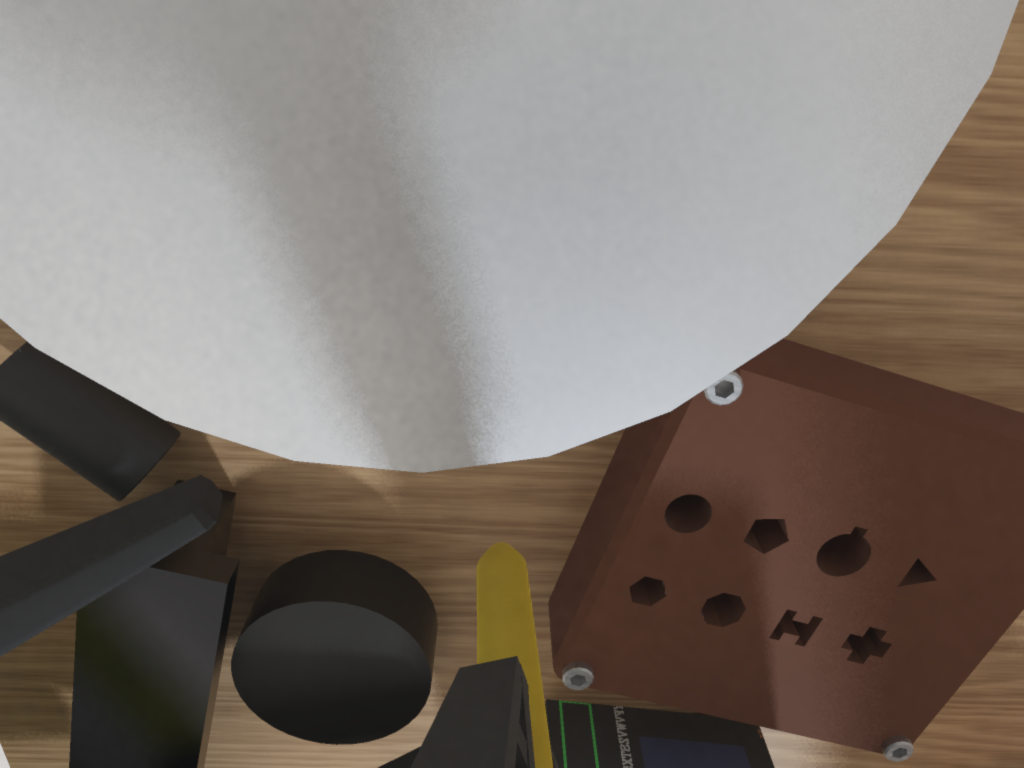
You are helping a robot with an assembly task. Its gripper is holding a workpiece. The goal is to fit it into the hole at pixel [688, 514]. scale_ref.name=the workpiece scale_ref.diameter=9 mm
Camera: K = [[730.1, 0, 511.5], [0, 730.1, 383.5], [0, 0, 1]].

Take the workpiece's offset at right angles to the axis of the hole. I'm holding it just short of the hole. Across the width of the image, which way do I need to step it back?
To the right.

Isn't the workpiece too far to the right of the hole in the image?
No

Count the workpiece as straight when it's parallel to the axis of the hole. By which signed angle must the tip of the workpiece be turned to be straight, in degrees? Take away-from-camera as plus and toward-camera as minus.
-9.4°

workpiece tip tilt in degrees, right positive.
-4.1

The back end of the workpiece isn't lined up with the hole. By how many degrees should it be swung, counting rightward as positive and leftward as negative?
-4.1°
